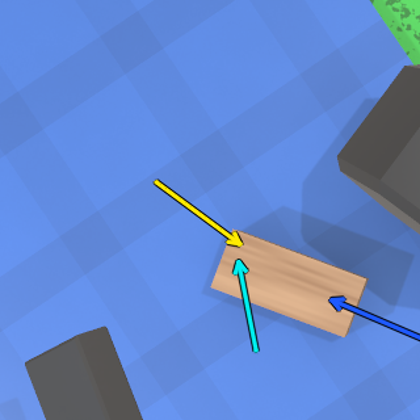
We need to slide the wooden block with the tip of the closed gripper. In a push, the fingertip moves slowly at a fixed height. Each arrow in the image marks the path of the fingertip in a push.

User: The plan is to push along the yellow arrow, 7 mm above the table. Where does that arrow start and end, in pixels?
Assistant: From (156, 182) to (239, 243)

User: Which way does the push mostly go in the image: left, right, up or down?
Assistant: right

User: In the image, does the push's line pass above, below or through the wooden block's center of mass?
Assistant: Through it

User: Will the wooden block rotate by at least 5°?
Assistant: No
